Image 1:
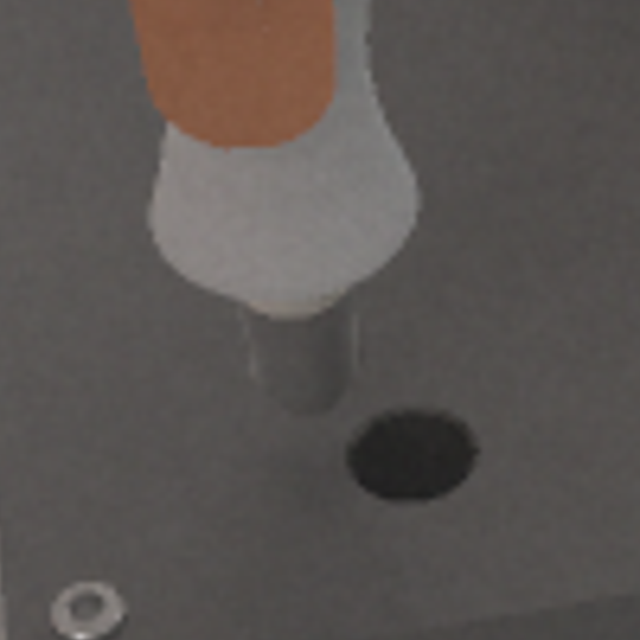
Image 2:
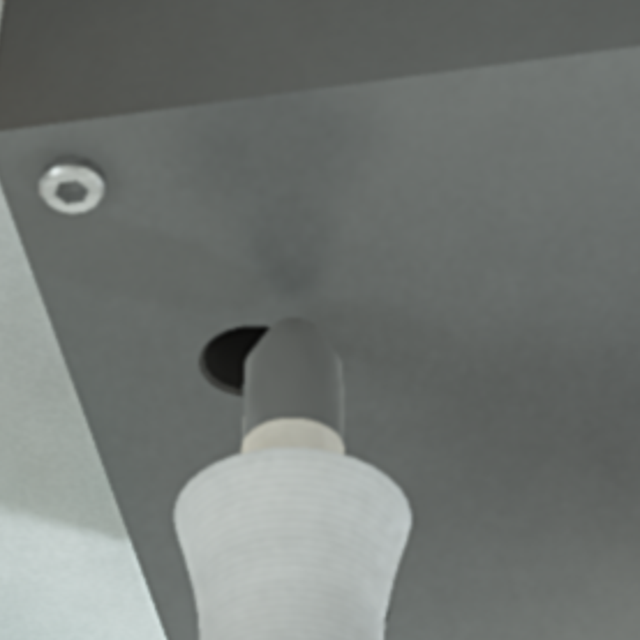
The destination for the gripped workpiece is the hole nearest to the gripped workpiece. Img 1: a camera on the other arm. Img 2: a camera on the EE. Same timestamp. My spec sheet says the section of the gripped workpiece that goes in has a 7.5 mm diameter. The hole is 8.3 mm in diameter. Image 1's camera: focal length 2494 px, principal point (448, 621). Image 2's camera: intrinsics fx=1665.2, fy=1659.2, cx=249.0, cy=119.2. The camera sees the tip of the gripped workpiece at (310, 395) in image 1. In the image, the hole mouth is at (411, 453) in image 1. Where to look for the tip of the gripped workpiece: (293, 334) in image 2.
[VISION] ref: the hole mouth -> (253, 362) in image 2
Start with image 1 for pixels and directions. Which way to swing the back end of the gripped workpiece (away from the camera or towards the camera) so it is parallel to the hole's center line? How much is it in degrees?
Away, 2°
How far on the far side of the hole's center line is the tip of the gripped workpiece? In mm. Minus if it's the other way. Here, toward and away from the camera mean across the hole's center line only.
3.6
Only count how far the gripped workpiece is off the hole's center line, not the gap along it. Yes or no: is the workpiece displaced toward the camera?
No
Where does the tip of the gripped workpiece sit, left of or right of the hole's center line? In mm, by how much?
Left, 6.4 mm
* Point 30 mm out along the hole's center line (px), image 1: (381, 102)
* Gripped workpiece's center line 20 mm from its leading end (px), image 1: (280, 175)
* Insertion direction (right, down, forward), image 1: [0.05, 0.63, 0.77]
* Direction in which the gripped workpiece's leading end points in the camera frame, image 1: [0.05, 0.60, 0.80]
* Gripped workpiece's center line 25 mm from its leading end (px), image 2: (291, 613)
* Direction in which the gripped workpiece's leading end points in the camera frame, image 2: [0.03, -0.66, 0.75]
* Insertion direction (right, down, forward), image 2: [-0.01, -0.66, 0.75]
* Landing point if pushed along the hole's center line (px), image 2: (292, 306)
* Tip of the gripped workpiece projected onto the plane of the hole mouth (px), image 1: (313, 424)
